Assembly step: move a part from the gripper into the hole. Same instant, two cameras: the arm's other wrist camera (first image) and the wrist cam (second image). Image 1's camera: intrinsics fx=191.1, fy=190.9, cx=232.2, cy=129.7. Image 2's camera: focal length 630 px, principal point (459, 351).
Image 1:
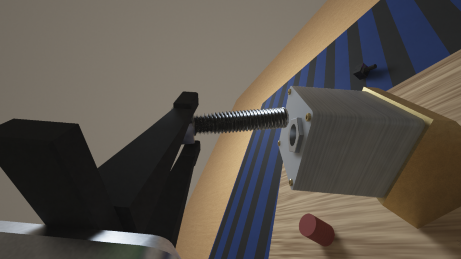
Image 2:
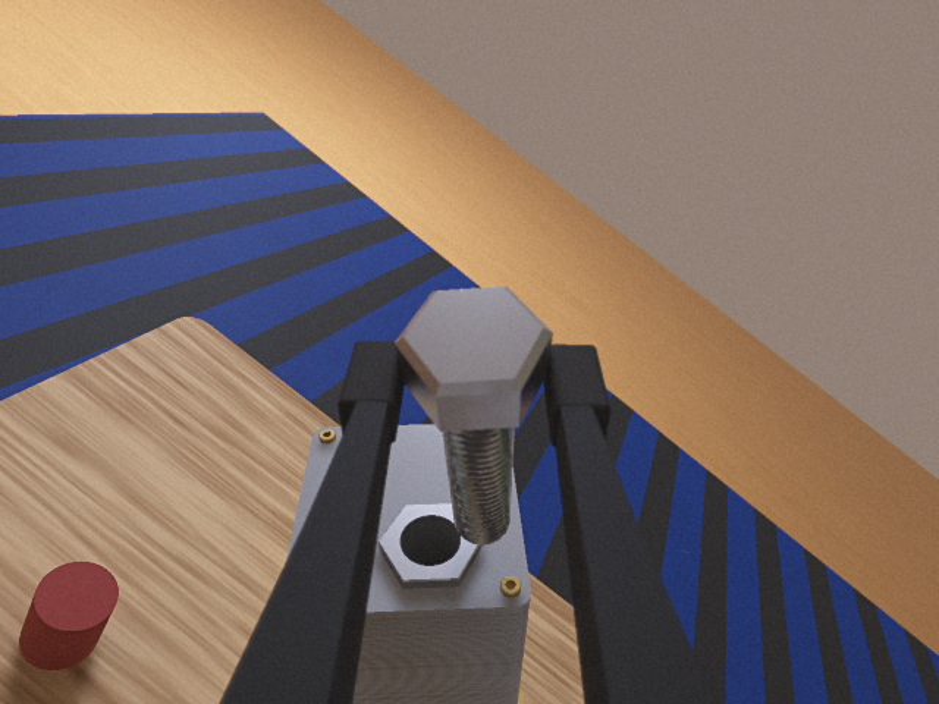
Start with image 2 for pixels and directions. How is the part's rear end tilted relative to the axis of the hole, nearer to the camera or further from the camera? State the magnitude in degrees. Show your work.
If it were straight, the part would be seen about 38° from end-on
It's seen about 24° from end-on
Its rear end leans 38 - 24 = 14° nearer to the camera, so its tip points further from the camera
Answer: Nearer, 14°
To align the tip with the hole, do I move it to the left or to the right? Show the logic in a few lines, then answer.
Tip at (482, 519), hole at (430, 539)
Gap along the axis ≈ 9.3 mm
Pushed straight in, it lands at (481, 539)
Its miss has a component of 51.0 px to the right
Scale that way ≈ 3.48 px/mm
Offset = 51.0 / 3.48 = 14.7 mm
Answer: Left
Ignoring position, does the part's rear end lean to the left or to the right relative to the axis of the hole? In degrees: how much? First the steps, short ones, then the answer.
Tip at (482, 519)
50 mm back along its center line: (477, 422)
If it were straight, that would be at (486, 379)
The difference has a component of 11.2 px to the left
At about 4.47 px/mm, that's 11.2 / 4.47 = 2.5 mm
Its rear end leans asin(2.5 / 50) = 3° that way, so its tip points to the right
Answer: Left, 3°
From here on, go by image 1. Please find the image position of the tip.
(284, 117)
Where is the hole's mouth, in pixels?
(292, 135)
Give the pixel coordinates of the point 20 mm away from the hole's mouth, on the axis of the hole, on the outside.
(267, 133)
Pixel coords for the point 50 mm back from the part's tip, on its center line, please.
(217, 123)
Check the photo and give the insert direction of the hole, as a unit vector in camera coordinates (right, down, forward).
[1.00, 0.08, -0.02]
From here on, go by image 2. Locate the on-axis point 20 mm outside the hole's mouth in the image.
(428, 493)
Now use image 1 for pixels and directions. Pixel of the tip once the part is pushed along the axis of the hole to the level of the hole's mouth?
(296, 118)
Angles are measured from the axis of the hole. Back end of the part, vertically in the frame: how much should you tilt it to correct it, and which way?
9°, up
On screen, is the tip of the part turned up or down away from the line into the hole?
up
